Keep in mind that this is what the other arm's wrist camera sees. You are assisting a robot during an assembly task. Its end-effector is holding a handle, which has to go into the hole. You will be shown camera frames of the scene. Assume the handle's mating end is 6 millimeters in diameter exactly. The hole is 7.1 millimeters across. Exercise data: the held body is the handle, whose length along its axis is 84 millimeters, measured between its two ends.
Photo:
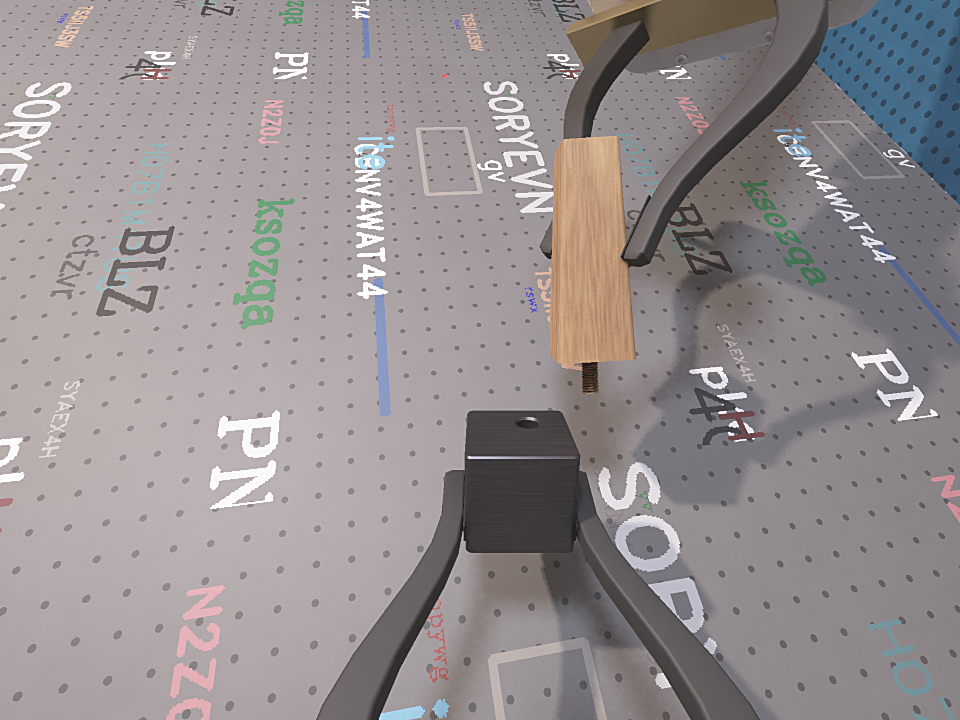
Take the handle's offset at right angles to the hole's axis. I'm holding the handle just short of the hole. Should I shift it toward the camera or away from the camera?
I should shift it toward the camera.
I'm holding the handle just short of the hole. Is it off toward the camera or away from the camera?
It's off away from the camera.
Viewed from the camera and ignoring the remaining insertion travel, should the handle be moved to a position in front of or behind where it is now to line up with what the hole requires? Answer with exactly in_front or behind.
in_front
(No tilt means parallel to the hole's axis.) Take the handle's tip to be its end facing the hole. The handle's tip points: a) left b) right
b
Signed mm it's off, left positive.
-20.0 mm
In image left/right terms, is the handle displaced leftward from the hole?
No
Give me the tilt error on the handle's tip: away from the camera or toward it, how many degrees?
Toward the camera, 8°
